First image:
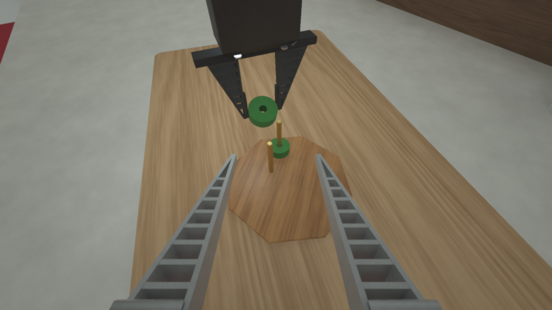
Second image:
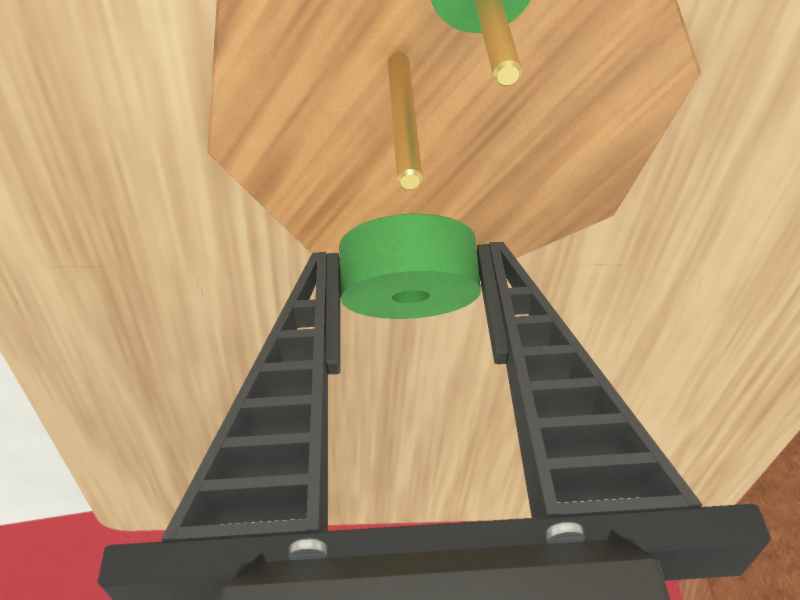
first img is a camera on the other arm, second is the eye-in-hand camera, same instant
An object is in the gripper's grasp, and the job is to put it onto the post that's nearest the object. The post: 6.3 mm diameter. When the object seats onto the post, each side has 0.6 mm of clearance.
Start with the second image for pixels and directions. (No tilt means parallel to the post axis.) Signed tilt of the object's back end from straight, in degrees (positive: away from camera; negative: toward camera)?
+22°

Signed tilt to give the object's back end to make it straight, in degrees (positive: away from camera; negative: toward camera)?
-22°

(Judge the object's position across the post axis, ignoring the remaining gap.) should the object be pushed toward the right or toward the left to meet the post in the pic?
toward the right

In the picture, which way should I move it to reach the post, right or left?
right

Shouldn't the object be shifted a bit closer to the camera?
No
